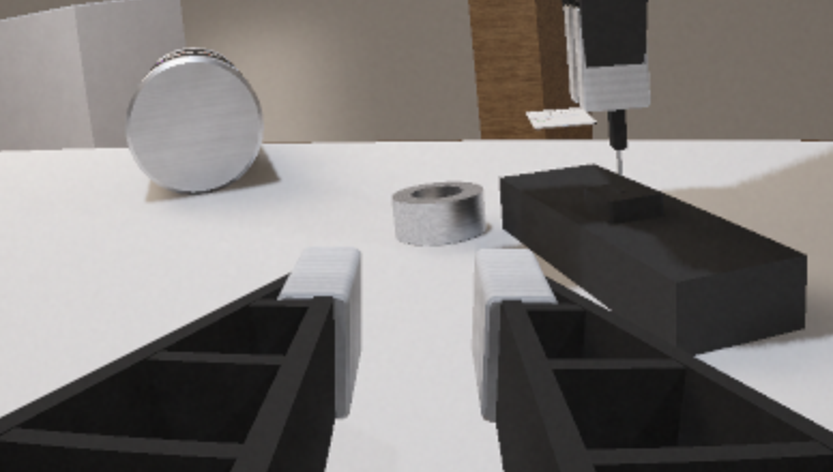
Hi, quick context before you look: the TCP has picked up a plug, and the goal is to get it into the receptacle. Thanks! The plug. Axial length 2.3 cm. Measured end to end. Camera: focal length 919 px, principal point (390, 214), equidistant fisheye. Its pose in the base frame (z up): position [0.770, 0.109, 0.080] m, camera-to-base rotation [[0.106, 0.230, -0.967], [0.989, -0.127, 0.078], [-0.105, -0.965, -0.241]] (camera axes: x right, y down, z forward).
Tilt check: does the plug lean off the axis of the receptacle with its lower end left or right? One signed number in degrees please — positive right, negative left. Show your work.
Lower end at (620, 174)
10 mm back along its center line: (617, 135)
If it were straight, that would be at (618, 136)
The difference has a component of 0.1 px left
At about 3.91 px/mm, that's 0.1 / 3.91 = 0.0 mm
Its back end leans asin(0.0 / 10) = 0° that way
Answer: 0
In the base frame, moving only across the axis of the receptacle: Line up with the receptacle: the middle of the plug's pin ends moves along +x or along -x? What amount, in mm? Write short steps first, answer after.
Move right ≈ 0.5 mm, along [0.33, 0.94, 0.00]
Move to the far side ≈ 3.6 mm, along [-0.94, 0.33, 0.00]
x: 0.5 × 0.33 + 3.6 × -0.94 = -3.2 mm
Answer: -x, 3.2 mm
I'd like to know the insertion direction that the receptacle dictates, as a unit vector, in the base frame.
[0.00, 0.00, -1.00]
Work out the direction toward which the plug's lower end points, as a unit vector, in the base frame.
[0.02, 0.00, -1.00]
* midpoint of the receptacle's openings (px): (622, 190)
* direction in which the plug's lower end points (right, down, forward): [0.10, 0.97, 0.22]
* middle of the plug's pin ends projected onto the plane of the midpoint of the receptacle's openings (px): (621, 193)
